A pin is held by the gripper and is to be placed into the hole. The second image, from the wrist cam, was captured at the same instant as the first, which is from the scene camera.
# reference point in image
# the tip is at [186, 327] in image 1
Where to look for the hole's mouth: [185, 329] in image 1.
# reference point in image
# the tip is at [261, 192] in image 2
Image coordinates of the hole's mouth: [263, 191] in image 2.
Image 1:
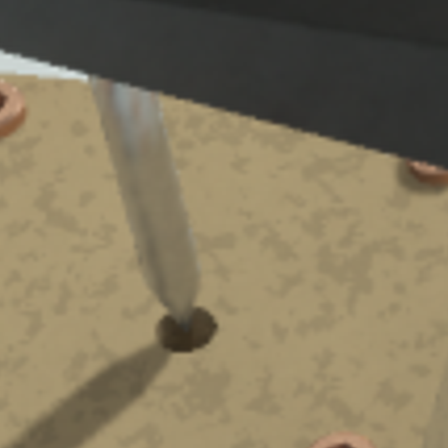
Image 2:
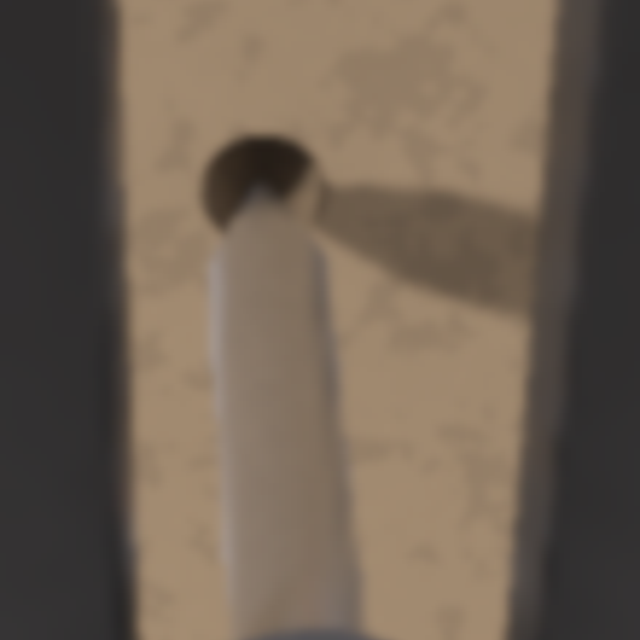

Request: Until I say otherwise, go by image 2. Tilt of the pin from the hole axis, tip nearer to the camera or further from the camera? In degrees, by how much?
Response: 1° further
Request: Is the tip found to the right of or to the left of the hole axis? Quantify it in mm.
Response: 0 mm
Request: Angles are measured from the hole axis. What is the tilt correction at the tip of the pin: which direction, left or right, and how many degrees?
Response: Right, 2°
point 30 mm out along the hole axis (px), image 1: [121, 69]
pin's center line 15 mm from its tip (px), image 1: [155, 209]
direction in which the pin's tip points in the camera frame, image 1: [0.11, 0.60, 0.79]
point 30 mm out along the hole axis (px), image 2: [266, 607]
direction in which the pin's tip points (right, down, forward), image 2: [-0.04, -0.62, 0.79]
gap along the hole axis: 0 mm
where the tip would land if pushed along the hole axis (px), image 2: [261, 190]
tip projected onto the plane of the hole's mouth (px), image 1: [186, 328]
